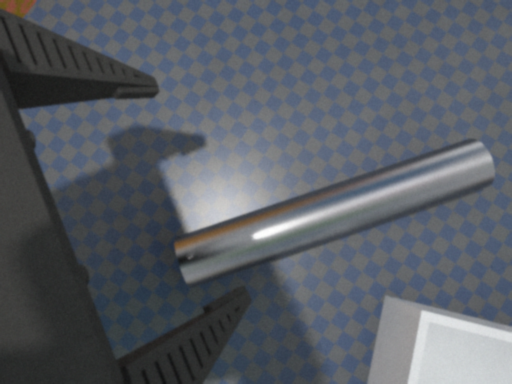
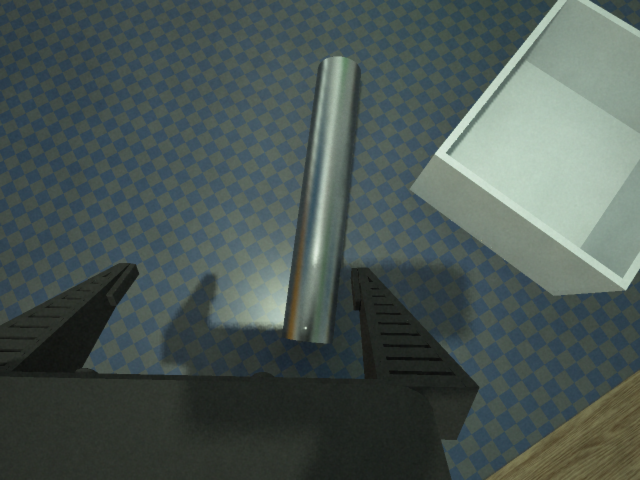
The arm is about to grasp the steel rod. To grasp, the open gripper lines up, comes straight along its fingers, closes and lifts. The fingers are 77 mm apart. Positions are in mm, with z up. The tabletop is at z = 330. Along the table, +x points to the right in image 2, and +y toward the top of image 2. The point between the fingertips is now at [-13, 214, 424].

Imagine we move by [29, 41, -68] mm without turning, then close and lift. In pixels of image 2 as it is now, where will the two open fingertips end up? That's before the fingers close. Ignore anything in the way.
[256, 211] and [390, 214]

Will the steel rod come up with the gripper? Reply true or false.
false

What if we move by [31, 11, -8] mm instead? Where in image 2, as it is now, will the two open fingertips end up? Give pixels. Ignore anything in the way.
[230, 242] and [427, 246]

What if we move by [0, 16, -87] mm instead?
[213, 259] and [338, 262]

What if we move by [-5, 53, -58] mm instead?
[192, 187] and [331, 189]

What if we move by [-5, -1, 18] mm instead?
[92, 265] and [340, 269]

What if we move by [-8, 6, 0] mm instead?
[117, 253] and [328, 257]

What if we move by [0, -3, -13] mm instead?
[154, 279] and [348, 282]
